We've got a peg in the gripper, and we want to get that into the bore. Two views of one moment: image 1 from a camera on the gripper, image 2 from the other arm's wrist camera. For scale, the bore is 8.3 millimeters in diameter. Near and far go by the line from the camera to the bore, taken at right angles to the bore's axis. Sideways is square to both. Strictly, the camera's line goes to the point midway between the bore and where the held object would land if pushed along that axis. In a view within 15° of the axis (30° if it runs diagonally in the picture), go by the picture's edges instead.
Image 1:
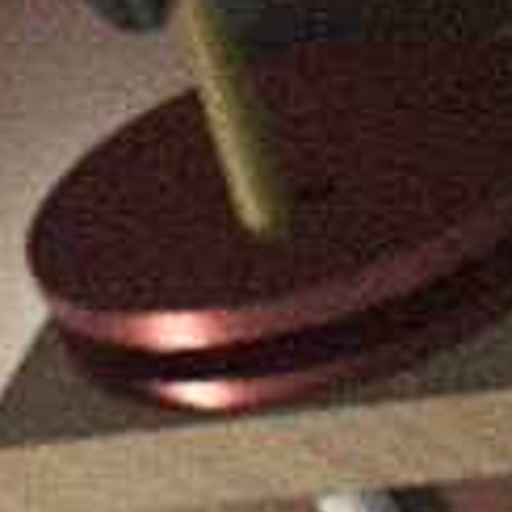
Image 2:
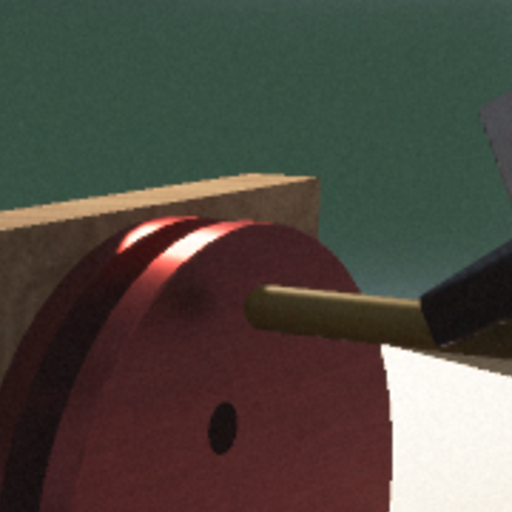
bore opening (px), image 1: (316, 190)
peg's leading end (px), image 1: (274, 237)
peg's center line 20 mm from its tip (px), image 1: (233, 110)
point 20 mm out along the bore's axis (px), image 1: (282, 74)
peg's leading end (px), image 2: (247, 306)
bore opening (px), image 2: (223, 428)
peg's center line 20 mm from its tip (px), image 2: (363, 318)
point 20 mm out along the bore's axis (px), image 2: (335, 445)
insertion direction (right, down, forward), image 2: [-0.82, -0.16, 0.55]
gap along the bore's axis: 3.5 mm
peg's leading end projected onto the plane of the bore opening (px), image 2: (227, 304)
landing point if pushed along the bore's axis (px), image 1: (281, 257)
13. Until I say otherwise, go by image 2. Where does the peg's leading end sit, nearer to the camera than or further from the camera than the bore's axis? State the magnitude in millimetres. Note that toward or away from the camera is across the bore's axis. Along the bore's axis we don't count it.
nearer, 3.3 mm
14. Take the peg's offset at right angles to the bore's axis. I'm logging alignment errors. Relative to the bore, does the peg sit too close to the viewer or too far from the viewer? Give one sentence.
It sits too close to the viewer.
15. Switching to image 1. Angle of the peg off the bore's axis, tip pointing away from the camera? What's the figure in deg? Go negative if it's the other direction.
0
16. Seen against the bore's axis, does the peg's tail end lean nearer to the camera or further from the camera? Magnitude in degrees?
0 degrees
